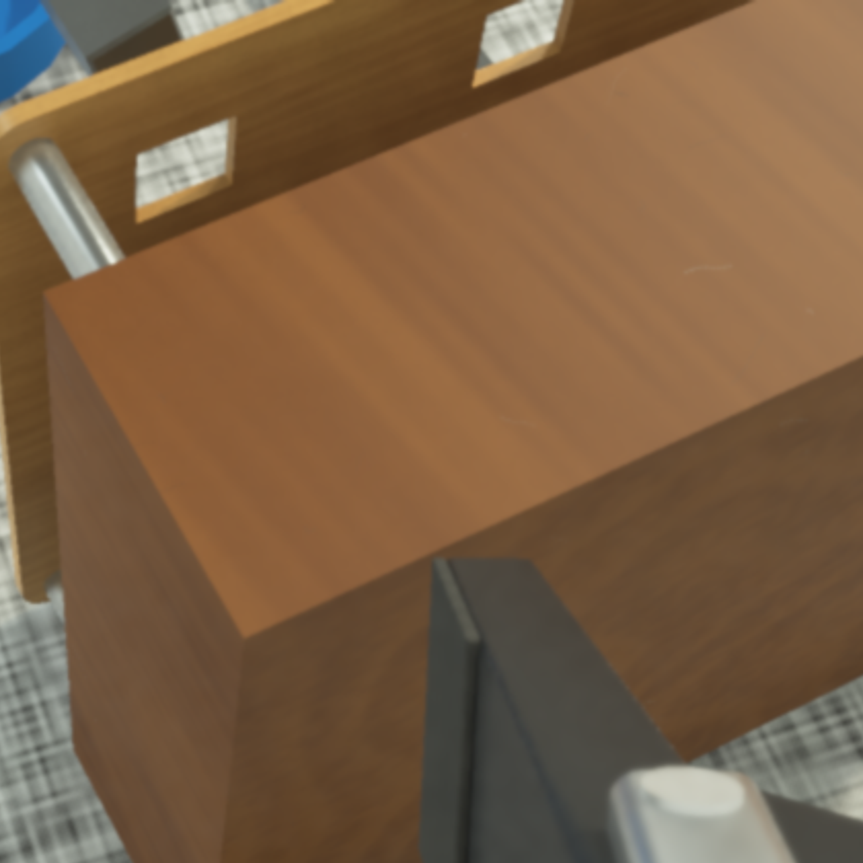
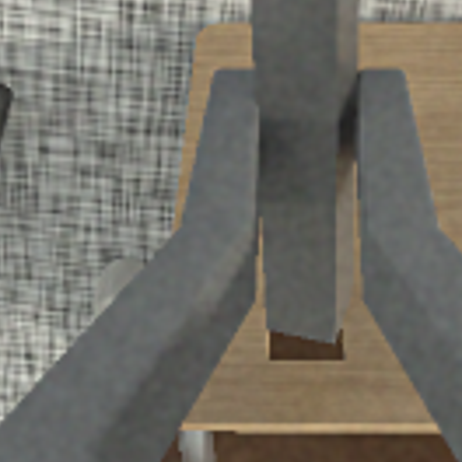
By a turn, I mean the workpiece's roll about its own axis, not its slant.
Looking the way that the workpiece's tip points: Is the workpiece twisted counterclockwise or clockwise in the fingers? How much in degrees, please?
clockwise, 16 degrees
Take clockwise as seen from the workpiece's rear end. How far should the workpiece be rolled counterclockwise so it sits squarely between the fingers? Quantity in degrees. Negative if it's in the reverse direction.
16
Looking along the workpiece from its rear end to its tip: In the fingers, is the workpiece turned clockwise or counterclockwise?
clockwise
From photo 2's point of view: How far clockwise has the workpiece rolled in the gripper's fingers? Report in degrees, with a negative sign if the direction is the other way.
16
